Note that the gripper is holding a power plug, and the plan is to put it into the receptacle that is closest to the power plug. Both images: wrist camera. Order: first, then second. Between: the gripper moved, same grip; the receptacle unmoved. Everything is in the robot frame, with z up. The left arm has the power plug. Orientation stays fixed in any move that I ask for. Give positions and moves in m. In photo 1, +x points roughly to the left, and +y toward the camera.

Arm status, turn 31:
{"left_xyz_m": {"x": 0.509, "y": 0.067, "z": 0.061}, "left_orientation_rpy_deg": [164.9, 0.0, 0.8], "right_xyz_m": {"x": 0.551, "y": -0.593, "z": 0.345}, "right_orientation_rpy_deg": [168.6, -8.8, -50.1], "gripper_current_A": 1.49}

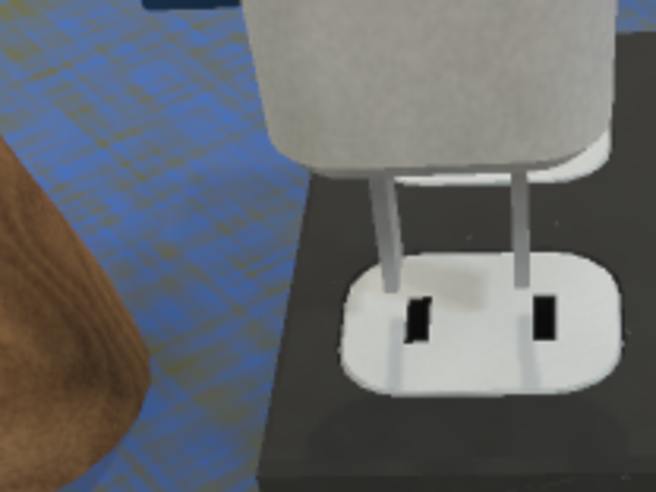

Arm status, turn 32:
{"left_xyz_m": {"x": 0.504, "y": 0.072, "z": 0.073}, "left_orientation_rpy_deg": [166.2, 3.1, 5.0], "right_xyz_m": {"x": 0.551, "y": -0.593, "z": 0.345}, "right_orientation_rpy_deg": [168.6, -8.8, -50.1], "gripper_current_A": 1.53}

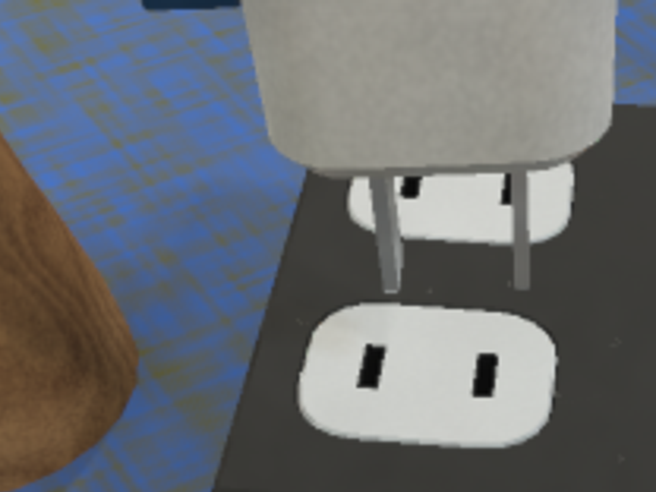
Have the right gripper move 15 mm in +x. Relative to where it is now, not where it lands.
{"x": 0.015, "y": 0.000, "z": 0.000}

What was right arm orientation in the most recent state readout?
[168.6, -8.8, -50.1]

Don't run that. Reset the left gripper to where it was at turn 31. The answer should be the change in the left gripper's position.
{"x": 0.005, "y": -0.005, "z": -0.012}
